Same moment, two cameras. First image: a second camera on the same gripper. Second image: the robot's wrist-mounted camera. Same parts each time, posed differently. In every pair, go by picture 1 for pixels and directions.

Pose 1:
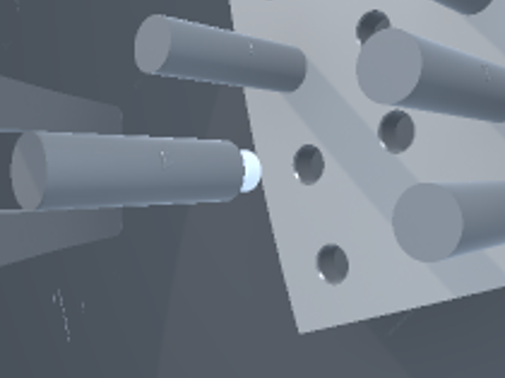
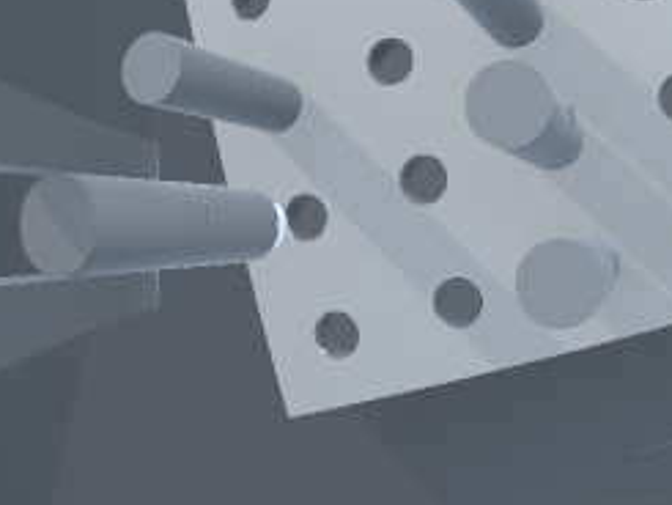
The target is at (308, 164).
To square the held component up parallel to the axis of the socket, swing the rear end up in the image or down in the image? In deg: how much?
0.0 deg
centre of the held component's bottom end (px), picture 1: (246, 170)
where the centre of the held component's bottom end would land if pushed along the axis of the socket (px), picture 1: (328, 170)

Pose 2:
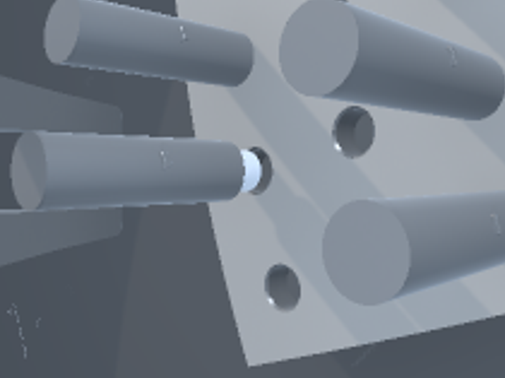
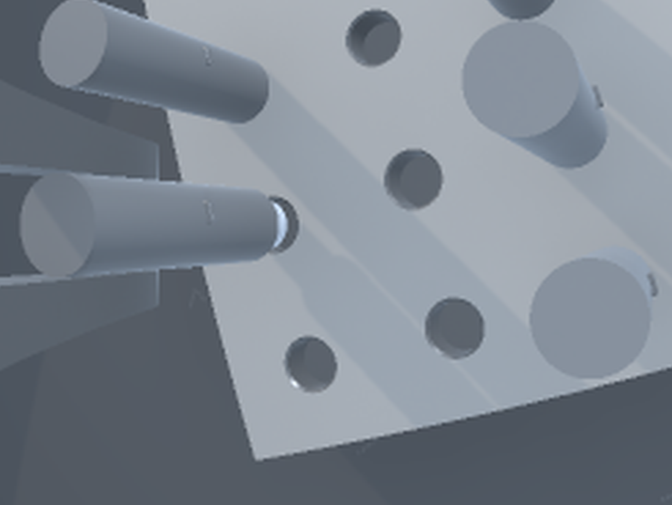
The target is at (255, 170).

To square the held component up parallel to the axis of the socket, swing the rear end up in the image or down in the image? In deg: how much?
0.0 deg
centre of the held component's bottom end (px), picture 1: (246, 170)
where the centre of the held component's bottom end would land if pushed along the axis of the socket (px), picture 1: (255, 170)

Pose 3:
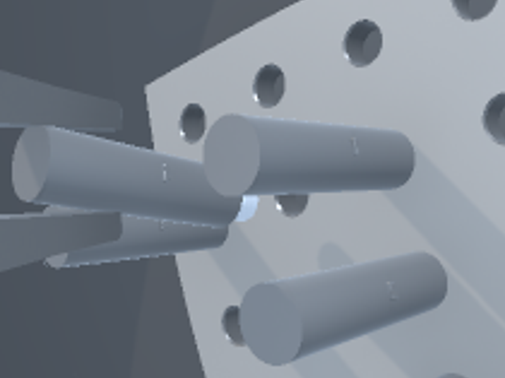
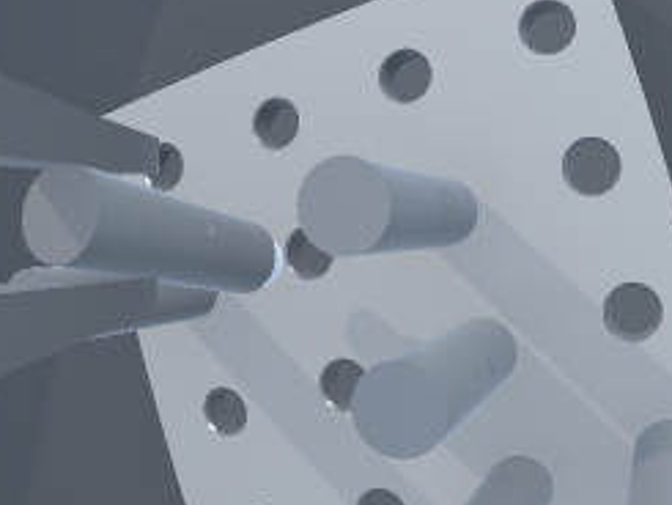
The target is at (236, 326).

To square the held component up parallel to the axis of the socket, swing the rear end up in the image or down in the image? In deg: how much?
down, 8.0 deg
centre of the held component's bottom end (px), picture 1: (243, 201)
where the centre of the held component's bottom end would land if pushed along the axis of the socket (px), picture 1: (279, 199)
